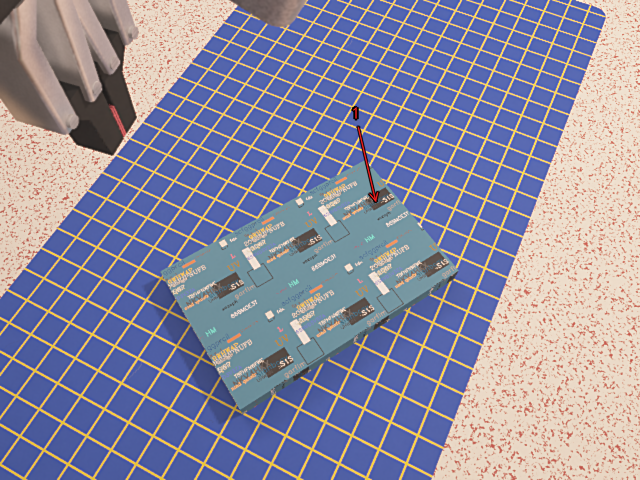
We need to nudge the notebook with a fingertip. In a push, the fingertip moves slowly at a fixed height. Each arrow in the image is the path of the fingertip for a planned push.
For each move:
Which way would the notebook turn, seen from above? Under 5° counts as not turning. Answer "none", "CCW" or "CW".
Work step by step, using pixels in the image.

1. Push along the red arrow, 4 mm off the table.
Center of mass: [309, 275]
Path: [358, 127] to [375, 200]
Looking along the push, its line passes 48 mm left of the center of mass.
Pushing on the left turns it clockwise.
Answer: CW
